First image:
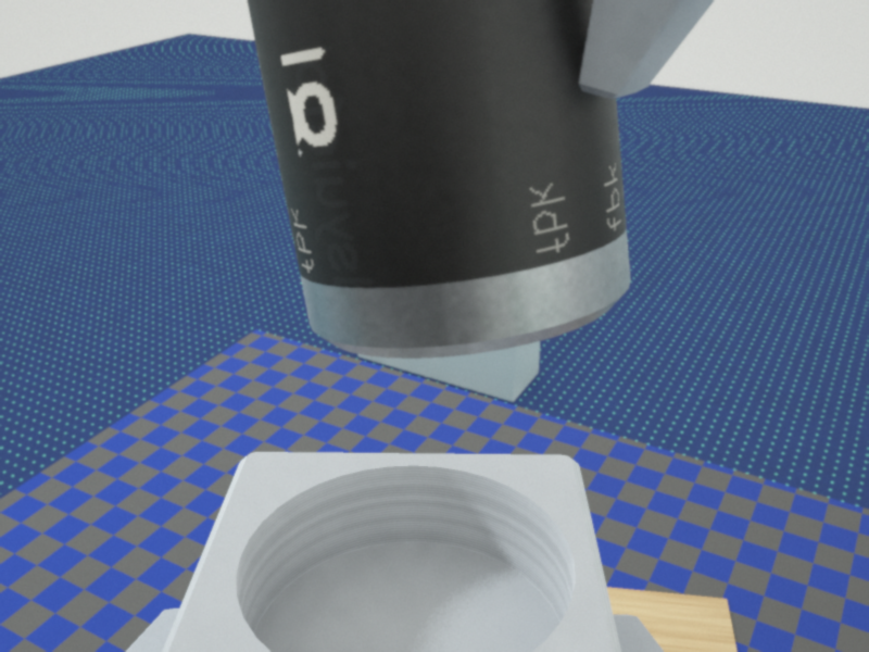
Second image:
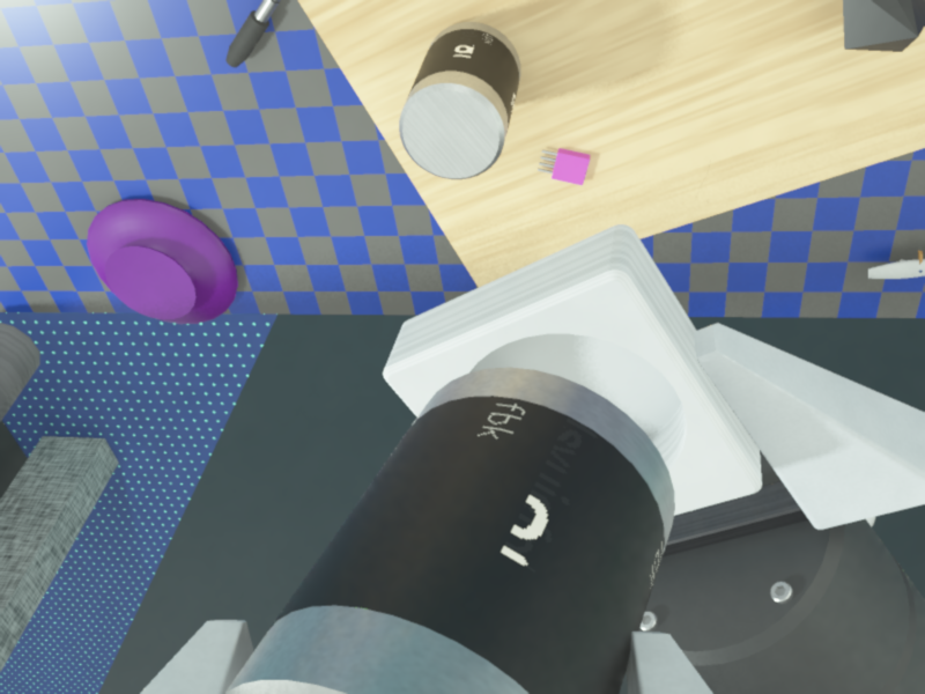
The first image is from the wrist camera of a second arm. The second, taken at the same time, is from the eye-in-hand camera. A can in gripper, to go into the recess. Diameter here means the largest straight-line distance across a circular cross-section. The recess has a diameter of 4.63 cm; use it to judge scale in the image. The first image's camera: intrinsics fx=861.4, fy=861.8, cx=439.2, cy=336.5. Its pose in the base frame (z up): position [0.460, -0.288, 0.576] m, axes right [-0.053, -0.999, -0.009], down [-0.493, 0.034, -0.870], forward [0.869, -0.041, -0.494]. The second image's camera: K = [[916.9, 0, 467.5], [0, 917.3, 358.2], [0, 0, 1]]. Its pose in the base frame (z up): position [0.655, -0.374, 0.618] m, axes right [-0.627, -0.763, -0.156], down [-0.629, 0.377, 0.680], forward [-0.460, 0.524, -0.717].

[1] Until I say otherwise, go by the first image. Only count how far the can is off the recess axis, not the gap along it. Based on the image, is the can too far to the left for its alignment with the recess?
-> No

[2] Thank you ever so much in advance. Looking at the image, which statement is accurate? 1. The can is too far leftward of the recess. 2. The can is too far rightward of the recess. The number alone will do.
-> 2

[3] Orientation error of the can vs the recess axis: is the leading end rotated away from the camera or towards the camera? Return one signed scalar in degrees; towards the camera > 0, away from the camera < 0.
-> 8

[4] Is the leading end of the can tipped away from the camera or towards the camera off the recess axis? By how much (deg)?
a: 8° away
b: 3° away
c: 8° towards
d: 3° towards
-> c

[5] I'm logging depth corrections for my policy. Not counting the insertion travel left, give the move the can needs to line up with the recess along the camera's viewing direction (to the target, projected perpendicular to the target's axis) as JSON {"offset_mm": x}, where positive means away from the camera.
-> {"offset_mm": -15.8}

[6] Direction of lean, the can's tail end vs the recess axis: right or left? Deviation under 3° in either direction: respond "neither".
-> left

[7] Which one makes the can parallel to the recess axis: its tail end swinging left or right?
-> right
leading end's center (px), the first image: (469, 309)
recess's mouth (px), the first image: (406, 559)
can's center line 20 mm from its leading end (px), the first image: (450, 165)
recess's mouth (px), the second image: (569, 424)
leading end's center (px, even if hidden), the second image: (543, 470)
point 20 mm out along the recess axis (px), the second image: (557, 497)
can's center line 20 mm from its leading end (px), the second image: (500, 558)
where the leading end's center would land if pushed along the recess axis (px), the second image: (564, 354)
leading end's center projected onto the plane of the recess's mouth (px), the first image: (467, 492)

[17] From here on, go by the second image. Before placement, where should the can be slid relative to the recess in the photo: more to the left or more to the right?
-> It should be slid more to the right.

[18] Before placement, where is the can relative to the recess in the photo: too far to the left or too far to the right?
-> It's too far to the left.
